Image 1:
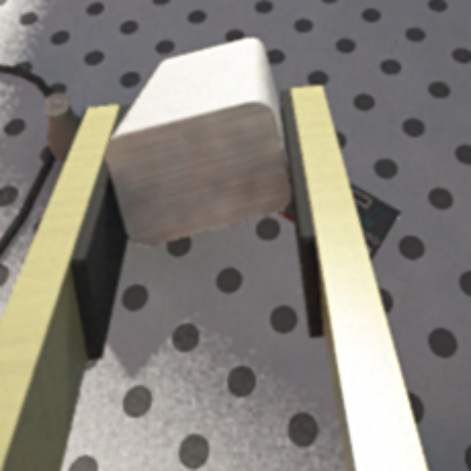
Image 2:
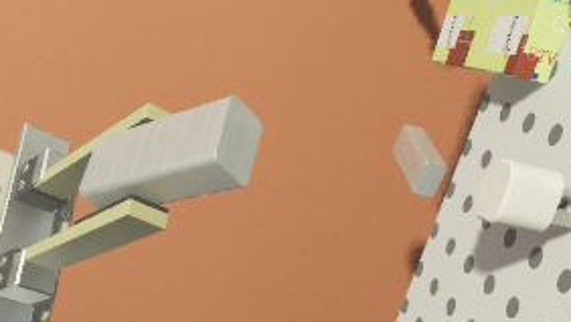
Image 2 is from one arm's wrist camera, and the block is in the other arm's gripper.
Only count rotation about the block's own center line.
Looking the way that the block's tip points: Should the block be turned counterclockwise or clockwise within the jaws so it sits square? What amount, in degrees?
clockwise, 9°
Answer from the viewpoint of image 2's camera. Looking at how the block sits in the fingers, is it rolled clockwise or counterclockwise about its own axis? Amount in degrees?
clockwise, 9°
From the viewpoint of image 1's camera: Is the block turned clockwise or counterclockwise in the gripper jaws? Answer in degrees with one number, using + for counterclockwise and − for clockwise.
9
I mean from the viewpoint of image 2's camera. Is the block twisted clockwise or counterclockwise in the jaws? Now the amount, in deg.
clockwise, 9°
